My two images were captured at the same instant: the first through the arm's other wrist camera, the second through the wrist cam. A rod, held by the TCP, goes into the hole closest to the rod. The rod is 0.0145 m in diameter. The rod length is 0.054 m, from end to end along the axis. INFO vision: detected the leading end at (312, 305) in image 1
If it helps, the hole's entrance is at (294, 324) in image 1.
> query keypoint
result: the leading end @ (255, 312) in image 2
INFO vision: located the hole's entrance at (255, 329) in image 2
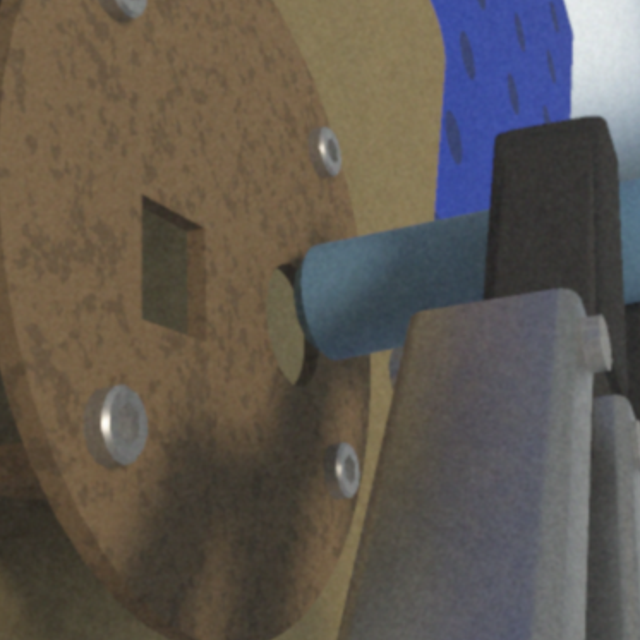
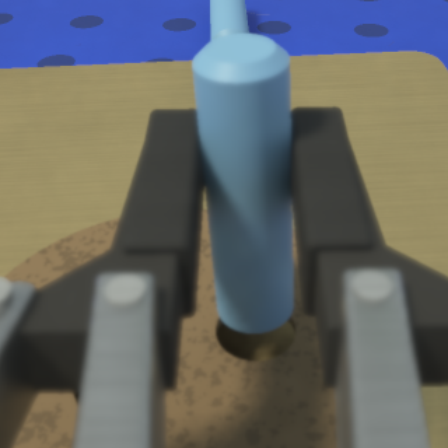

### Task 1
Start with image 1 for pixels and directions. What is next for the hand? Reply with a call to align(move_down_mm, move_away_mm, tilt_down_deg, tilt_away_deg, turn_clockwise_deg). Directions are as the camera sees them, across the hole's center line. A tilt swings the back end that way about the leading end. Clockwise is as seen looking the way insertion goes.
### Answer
align(1.9, -1.9, 1, 2, 0)
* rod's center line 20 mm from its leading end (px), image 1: (465, 274)
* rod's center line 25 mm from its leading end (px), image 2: (249, 208)
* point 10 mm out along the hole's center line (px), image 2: (255, 291)
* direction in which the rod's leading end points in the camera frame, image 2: [0.04, 0.82, 0.57]
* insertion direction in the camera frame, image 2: [0.01, 0.82, 0.57]
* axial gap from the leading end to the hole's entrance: 1.9 mm
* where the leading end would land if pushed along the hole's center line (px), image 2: (255, 319)
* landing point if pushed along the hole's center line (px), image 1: (297, 307)
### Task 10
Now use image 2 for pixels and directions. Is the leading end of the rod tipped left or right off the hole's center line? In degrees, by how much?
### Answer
2° right
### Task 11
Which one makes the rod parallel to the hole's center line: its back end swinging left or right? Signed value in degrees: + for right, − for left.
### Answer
+2
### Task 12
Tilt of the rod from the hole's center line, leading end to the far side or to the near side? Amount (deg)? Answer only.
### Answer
0°
